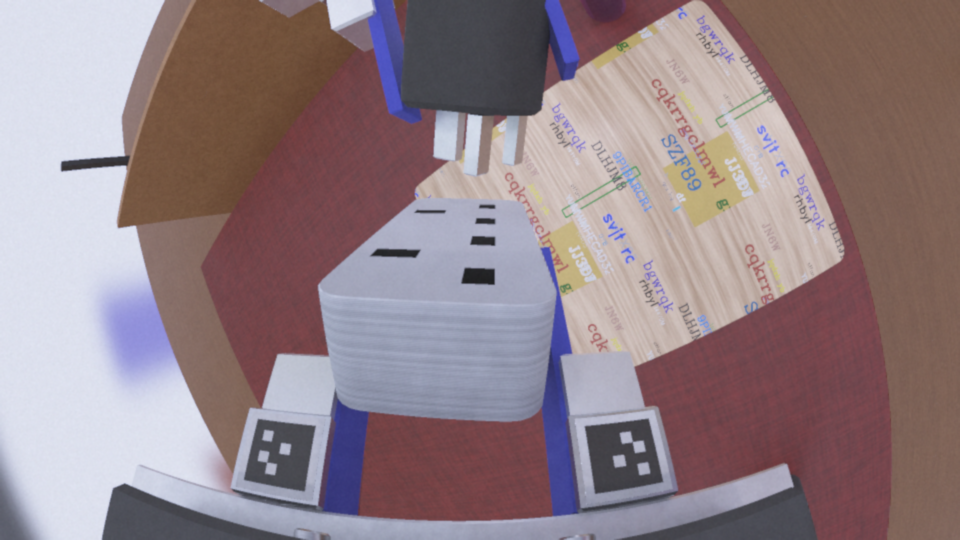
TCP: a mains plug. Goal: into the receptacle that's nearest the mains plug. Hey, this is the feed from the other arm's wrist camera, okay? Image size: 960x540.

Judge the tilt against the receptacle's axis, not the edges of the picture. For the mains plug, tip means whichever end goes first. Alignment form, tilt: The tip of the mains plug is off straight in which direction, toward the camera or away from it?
The tip is off straight by 7° away from the camera.
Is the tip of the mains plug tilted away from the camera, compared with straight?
Yes
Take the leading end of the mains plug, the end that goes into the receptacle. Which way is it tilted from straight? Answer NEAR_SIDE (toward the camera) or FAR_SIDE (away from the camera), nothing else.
FAR_SIDE
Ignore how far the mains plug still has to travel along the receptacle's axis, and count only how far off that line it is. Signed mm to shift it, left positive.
3.7 mm
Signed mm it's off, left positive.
-3.7 mm
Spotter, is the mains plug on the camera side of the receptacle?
No
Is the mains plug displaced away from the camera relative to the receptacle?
Yes
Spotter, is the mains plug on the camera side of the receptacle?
No
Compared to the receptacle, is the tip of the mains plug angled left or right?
Left.
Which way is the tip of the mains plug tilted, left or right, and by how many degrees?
Left, 3 degrees
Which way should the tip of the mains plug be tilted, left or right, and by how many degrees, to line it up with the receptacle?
Right, 3 degrees
